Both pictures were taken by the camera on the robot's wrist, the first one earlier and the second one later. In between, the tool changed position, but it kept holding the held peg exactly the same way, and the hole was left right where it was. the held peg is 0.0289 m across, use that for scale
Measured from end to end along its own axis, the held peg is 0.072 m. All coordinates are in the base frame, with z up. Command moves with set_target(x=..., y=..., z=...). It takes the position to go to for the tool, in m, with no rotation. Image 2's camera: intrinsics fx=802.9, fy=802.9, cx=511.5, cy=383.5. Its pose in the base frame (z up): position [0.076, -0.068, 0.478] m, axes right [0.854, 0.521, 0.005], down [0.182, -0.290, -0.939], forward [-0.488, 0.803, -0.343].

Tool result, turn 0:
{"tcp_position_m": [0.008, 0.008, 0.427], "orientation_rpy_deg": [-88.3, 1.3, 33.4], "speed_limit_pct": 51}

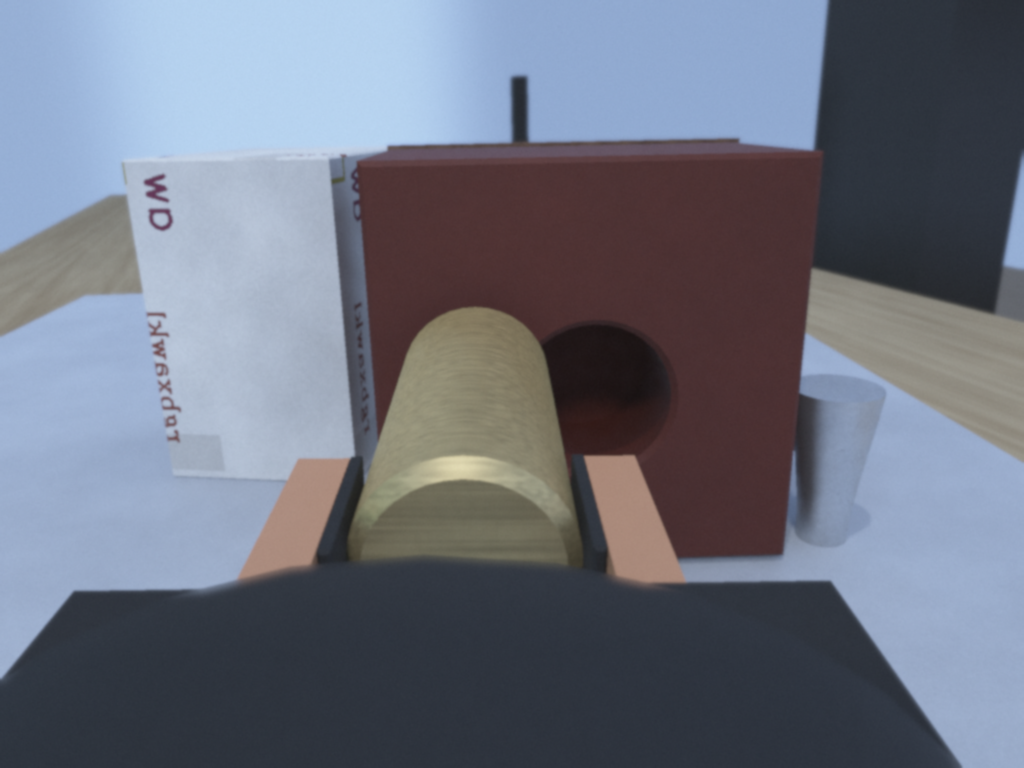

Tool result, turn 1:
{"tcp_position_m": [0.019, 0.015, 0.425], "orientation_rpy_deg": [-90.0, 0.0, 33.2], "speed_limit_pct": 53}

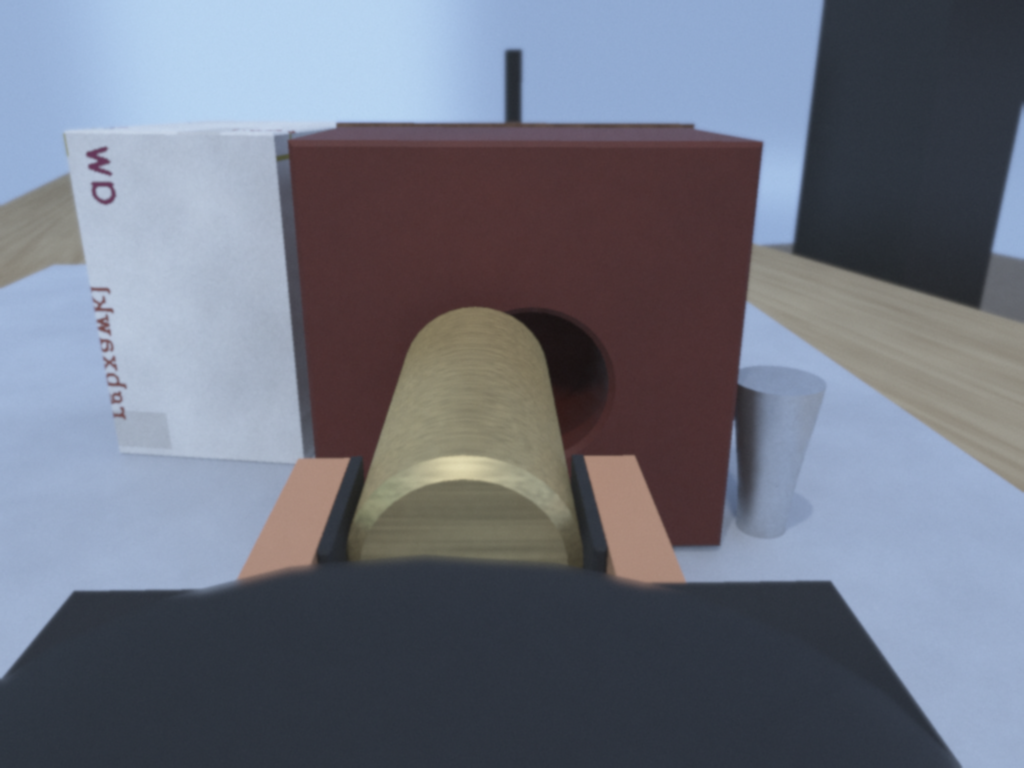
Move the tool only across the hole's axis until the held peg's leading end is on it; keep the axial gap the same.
set_target(x=0.029, y=0.021, z=0.419)
